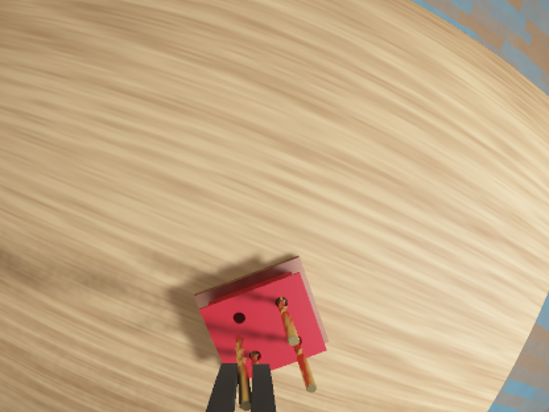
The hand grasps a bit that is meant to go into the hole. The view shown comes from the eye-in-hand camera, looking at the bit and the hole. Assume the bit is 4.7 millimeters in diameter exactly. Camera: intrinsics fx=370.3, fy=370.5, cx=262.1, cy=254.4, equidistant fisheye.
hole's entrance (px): (239,318)
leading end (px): (239,338)
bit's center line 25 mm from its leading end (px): (241,357)
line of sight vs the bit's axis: 20°
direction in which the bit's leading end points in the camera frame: [-0.09, -0.13, 0.99]
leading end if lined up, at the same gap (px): (238,323)
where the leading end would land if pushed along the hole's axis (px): (239,332)

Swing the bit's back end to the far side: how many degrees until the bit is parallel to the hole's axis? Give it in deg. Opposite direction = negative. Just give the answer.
3

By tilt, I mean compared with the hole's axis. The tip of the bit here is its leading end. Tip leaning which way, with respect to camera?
Away from the camera.

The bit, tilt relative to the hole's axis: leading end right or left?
left

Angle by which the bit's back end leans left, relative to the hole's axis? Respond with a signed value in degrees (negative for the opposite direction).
-3

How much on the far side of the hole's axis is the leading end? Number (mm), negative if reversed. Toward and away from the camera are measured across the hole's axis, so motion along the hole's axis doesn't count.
8.4
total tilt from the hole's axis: 4°
